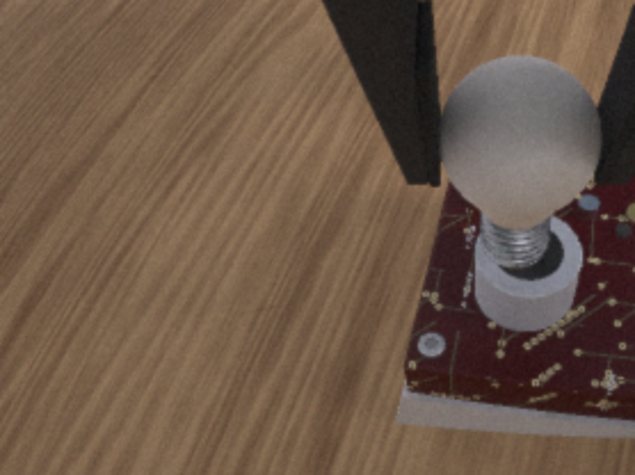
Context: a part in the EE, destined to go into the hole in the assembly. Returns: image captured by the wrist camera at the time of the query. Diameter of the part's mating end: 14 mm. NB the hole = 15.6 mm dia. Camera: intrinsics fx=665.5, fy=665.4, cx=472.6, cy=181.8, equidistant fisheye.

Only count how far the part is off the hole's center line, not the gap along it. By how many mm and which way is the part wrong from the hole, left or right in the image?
3 mm left
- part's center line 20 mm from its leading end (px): [518, 178]
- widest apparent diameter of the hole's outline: 70 px
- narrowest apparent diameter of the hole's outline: 57 px
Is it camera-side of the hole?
Yes.
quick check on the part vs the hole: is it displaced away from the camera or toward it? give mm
toward the camera, 5 mm
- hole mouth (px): [528, 251]
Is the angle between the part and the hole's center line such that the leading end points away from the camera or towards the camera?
away
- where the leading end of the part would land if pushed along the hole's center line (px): [512, 267]
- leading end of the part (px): [514, 241]
